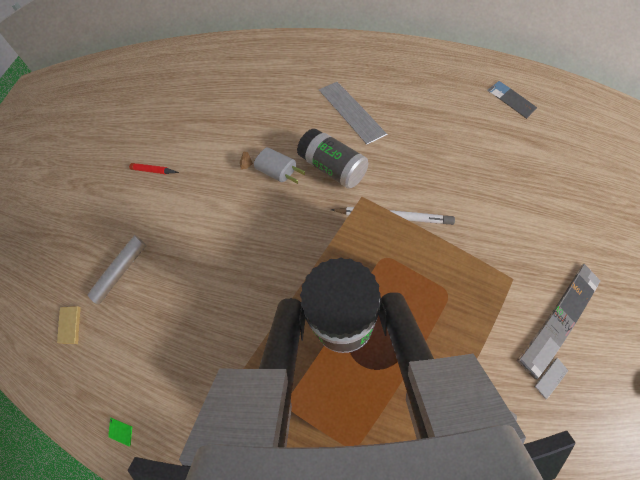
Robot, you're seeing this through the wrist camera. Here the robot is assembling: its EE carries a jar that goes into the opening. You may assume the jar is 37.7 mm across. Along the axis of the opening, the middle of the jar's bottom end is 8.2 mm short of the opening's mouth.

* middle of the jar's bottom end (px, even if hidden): (343, 324)
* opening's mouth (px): (377, 339)
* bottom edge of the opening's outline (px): (378, 369)
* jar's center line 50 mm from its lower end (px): (341, 306)
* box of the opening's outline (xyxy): [347, 310, 407, 369]
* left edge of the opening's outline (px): (346, 340)
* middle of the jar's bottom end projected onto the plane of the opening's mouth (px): (344, 325)
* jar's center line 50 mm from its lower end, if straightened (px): (338, 309)
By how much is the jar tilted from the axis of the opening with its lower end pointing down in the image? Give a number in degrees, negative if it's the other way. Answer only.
+2
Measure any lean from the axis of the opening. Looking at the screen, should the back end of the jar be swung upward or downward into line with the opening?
downward
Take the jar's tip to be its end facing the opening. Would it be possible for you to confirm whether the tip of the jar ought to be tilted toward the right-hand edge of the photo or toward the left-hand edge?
It ought to be tilted toward the right-hand edge.
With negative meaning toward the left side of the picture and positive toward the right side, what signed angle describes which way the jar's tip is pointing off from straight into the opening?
-2°
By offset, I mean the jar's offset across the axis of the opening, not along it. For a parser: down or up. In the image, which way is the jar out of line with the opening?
up
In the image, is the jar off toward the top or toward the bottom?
Top
